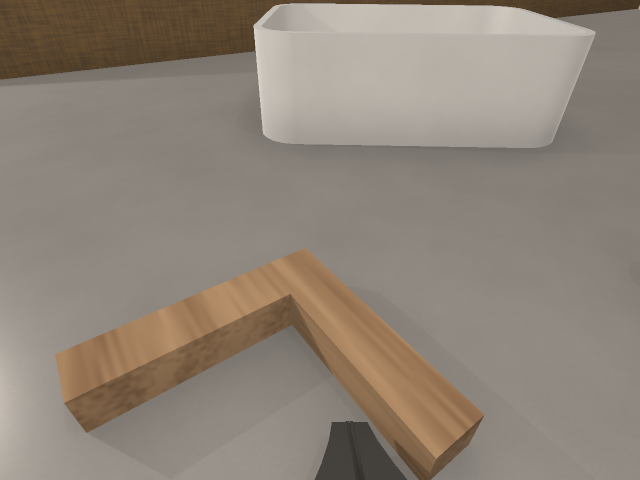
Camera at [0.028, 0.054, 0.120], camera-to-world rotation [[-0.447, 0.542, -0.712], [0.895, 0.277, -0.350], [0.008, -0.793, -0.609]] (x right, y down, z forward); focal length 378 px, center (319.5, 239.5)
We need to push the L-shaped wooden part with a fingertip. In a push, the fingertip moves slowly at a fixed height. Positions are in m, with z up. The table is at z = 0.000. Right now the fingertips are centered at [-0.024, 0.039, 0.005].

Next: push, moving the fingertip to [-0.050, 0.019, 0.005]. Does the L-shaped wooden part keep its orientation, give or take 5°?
No.

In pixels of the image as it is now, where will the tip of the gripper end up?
[326, 347]

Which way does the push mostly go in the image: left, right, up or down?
up

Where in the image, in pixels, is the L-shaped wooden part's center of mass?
[277, 339]

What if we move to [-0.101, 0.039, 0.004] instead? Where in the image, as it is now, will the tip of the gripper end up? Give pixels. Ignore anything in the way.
[417, 278]
